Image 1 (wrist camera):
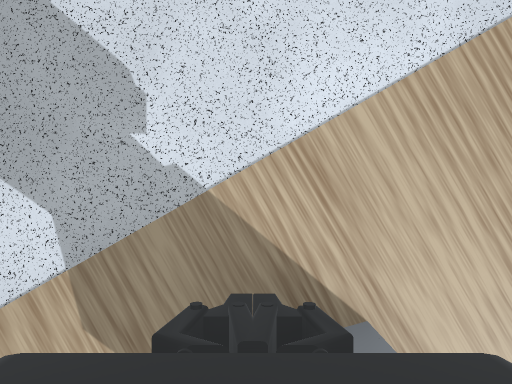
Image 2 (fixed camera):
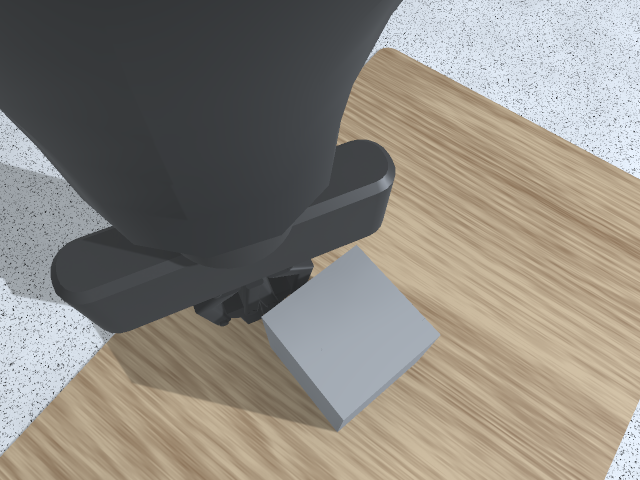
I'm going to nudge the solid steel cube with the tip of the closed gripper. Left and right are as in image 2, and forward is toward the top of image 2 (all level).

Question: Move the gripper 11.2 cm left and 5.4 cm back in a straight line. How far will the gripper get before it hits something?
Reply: All the way
